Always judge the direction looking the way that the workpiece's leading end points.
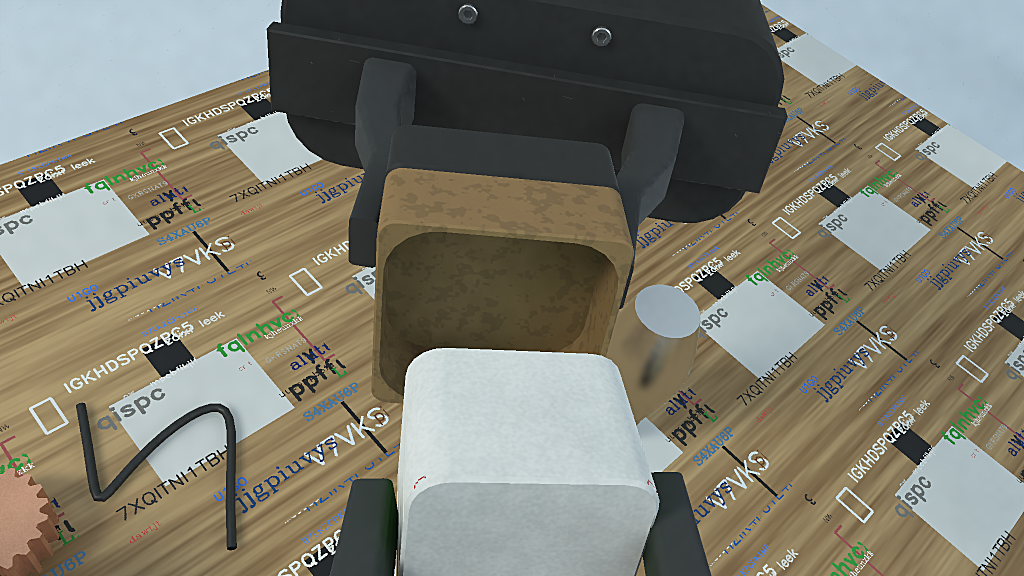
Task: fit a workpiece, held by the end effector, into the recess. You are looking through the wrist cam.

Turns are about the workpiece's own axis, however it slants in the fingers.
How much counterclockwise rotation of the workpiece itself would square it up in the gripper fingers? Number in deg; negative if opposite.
9

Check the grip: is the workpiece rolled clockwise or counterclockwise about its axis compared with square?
clockwise
